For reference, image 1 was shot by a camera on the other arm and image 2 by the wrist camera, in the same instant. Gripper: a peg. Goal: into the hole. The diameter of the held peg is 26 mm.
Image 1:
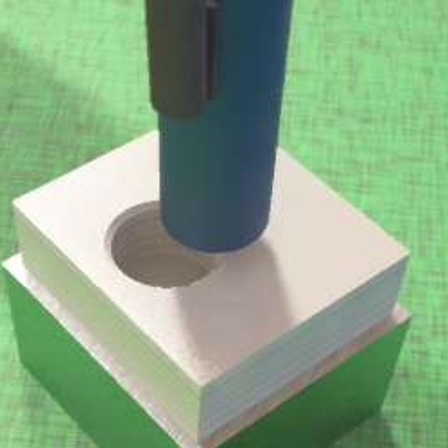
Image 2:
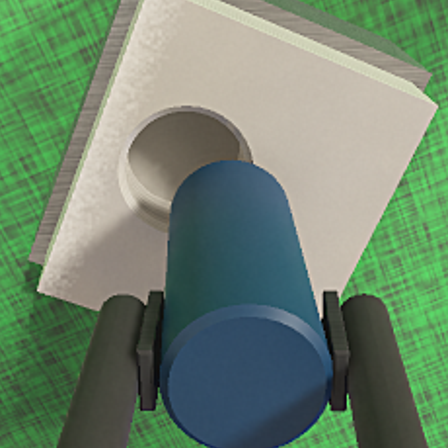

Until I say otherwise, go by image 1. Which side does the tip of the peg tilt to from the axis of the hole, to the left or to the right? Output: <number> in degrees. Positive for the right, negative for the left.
1
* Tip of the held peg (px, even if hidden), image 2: (229, 215)
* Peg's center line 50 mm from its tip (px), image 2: (241, 327)
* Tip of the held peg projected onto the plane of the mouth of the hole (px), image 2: (228, 207)
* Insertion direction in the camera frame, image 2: [-0.08, -0.42, 0.90]
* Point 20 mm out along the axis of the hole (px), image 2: (190, 206)
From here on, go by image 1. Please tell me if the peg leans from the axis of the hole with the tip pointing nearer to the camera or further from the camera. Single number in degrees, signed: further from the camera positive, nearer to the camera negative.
2
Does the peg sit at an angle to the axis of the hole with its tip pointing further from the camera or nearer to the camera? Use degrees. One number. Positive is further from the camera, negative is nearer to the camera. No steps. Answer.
2
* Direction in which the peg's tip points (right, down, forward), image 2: [-0.04, -0.42, 0.91]
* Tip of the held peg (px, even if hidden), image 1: (214, 216)
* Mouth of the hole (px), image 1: (165, 242)
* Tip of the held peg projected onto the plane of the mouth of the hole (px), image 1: (213, 231)
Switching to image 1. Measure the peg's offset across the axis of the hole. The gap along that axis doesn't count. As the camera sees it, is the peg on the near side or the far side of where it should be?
the far side
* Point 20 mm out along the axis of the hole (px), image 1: (166, 176)
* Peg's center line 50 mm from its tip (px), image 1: (223, 27)
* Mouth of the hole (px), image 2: (186, 172)
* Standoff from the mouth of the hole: 4.9 mm
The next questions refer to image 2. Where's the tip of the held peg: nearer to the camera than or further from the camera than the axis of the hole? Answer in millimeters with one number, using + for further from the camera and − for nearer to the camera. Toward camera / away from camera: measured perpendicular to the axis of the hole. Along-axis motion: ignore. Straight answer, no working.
9.6
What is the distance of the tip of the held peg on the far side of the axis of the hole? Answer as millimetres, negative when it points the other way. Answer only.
9.6
